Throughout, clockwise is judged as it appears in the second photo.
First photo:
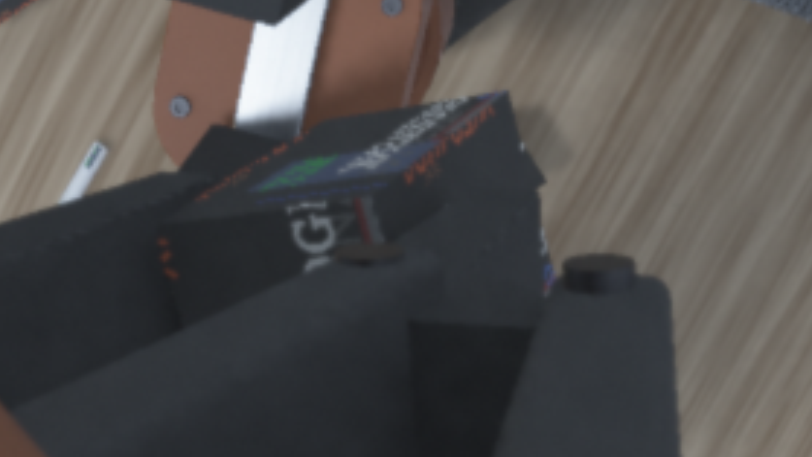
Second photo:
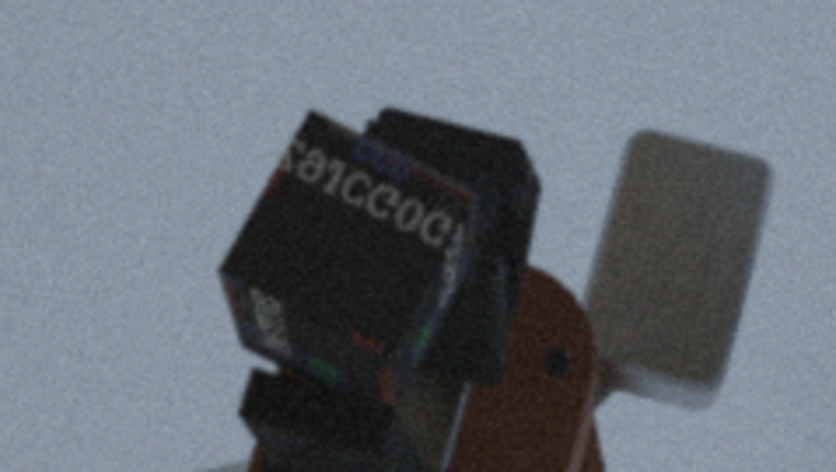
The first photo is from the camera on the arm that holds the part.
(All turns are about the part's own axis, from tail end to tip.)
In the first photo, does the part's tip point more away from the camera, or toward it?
Away
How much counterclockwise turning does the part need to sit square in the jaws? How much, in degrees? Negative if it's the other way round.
11
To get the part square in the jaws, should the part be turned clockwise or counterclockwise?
Counterclockwise
